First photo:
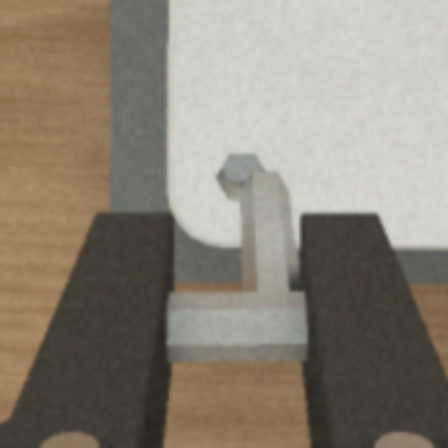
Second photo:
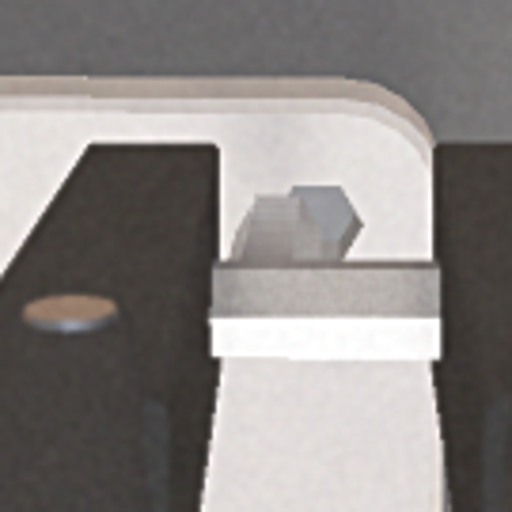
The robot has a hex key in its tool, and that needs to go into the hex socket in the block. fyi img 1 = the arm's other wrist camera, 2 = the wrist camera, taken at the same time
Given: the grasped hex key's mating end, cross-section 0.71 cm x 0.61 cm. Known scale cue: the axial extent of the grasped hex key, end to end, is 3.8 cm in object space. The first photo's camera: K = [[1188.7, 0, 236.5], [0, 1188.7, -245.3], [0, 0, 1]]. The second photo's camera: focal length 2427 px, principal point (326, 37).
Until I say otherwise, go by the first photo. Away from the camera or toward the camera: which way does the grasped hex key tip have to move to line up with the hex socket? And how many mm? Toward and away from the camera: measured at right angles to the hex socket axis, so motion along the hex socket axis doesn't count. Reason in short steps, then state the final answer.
The first photo: tip at (264, 189), hex socket at (242, 177)
The second photo: tip at (279, 230), hex socket at (317, 225)
Let g be the gap along the axis, d the offset away from the first photo's camera, and s the offset to the right in the first photo
s ≈ 3.1 mm
In the first photo it looks 1.7 mm out along the axis: 0.33 g + 0.94 d - 0.02 s = 1.7
In the second photo it looks 0.5 mm out along the axis: 0.24 g - 0.97 d + 0.05 s = 0.5
Solving: g = 3.7 mm, d = 0.6 mm
=> 0.6 mm toward

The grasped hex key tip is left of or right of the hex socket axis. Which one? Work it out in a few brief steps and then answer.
Tip at (264, 189), hex socket at (242, 177)
Gap along the axis ≈ 3.6 mm
Pushed straight in, it lands at (263, 180)
Its miss has a component of 21.5 px right
Scale that way ≈ 6.87 px/mm
Offset = 21.5 / 6.87 = 3.1 mm
=> Right

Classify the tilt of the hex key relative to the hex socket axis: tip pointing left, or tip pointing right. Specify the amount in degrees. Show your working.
Tip at (264, 189)
30 mm back along its center line: (272, 305)
If it were straight, that would be at (270, 283)
The difference has a component of 1.5 px right
At about 8.53 px/mm, that's 1.5 / 8.53 = 0.2 mm
Its rear end leans asin(0.2 / 30) = 0° that way
=> 0°

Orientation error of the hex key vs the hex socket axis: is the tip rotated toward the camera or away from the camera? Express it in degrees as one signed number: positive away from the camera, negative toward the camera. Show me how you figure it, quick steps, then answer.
Tip at (264, 189)
30 mm back along its center line: (272, 305)
If it were straight, that would be at (270, 283)
The difference has a component of 22.8 px away from the camera
At about 8.53 px/mm, that's 22.8 / 8.53 = 2.7 mm
Its rear end leans asin(2.7 / 30) = 5° that way, so its tip points toward the camera
=> -5
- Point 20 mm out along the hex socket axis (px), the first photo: (243, 232)
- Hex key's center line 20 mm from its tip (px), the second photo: (271, 272)
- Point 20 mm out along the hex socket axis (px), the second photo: (316, 288)
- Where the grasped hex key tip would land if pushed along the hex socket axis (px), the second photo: (279, 219)

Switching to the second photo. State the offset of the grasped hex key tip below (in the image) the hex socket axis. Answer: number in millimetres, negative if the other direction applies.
-0.5

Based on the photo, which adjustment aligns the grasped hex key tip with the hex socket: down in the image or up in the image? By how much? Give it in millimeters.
0.5 mm down

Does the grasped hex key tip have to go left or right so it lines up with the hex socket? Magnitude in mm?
3.1 mm right

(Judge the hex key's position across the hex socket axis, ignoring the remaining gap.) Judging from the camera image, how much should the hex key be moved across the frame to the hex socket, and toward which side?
3.1 mm toward the right
